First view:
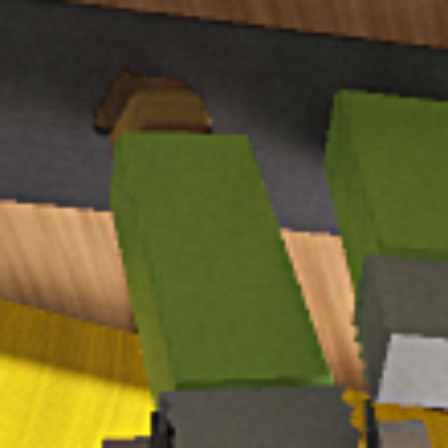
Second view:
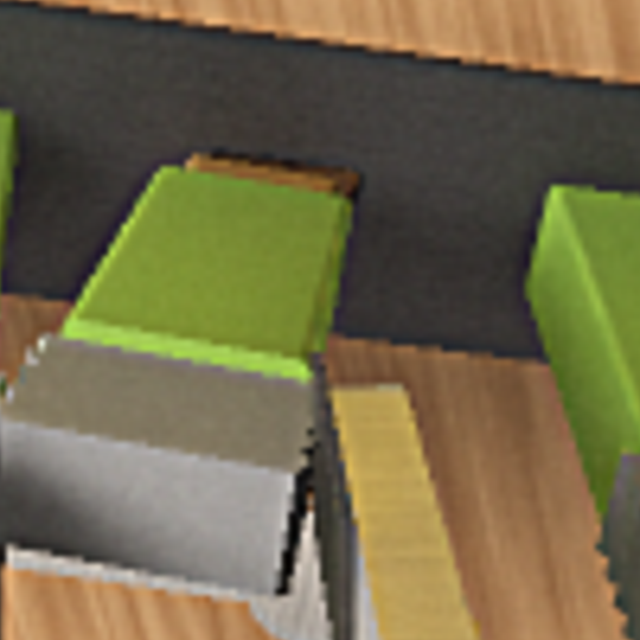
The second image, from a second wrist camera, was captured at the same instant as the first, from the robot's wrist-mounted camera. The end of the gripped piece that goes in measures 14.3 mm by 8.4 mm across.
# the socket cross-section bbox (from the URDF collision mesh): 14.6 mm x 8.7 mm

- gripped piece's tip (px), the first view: (163, 117)
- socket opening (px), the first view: (149, 108)
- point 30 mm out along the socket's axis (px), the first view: (148, 208)
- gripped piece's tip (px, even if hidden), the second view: (259, 209)
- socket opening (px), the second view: (277, 206)
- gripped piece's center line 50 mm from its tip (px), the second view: (188, 386)
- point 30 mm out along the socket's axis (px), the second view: (296, 367)
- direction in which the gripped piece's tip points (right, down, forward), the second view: [0.14, -0.26, 0.96]
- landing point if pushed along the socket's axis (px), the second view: (258, 201)
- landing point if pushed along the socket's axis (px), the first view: (163, 111)

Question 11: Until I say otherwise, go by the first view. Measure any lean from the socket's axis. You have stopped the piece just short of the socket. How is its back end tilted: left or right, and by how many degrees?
Right, 8.9°

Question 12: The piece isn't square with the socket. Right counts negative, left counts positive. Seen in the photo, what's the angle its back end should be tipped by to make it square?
8.9°

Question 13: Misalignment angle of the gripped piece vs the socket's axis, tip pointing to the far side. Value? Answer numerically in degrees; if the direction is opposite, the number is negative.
-11.0

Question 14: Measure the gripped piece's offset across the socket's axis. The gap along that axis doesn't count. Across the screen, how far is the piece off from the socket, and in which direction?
1.8 mm to the right

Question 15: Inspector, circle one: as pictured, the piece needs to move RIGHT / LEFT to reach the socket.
Left

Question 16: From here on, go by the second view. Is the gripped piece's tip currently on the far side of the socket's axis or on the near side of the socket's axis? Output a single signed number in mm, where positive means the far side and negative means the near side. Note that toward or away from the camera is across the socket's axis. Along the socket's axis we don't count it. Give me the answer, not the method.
-0.7

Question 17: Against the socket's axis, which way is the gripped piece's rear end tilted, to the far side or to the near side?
near side

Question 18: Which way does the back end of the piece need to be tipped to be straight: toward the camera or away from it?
The back end needs to be tipped away from the camera.

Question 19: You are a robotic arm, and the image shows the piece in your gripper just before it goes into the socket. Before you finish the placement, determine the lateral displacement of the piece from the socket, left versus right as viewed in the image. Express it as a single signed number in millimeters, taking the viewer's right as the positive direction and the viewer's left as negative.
-1.7 mm

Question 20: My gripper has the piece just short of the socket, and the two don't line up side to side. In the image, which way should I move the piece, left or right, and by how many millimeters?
Right, 1.7 mm
